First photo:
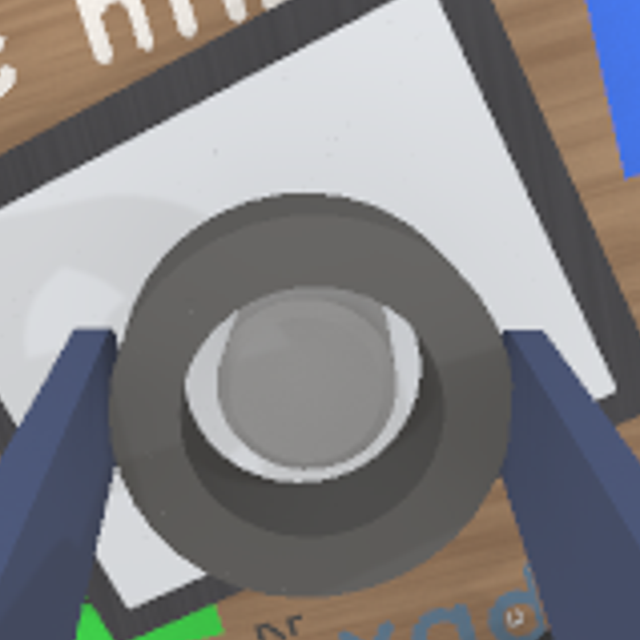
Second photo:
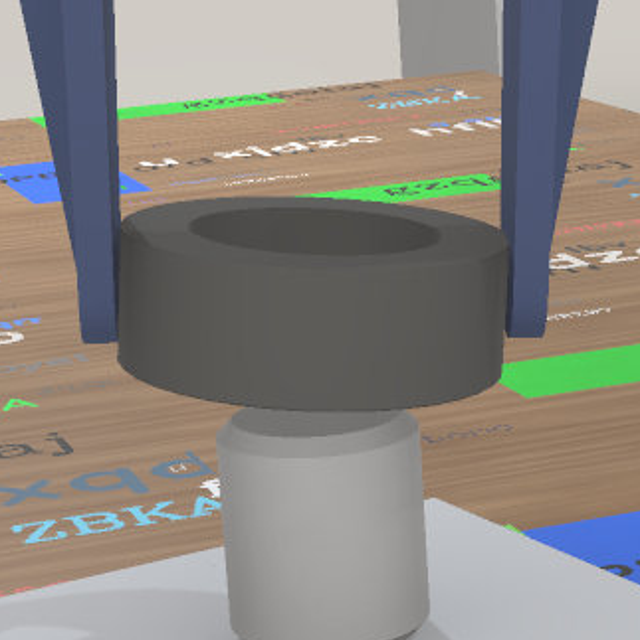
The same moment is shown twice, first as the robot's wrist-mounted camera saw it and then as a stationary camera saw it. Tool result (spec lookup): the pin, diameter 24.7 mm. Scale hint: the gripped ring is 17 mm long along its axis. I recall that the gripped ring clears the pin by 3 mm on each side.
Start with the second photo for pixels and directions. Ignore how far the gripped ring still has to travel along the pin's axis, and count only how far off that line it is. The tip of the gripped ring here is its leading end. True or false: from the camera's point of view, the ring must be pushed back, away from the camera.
False

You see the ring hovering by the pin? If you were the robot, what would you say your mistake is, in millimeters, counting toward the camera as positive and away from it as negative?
-4.3 mm

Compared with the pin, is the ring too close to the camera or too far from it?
Too far

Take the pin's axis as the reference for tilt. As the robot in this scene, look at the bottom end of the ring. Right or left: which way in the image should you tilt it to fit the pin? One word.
right
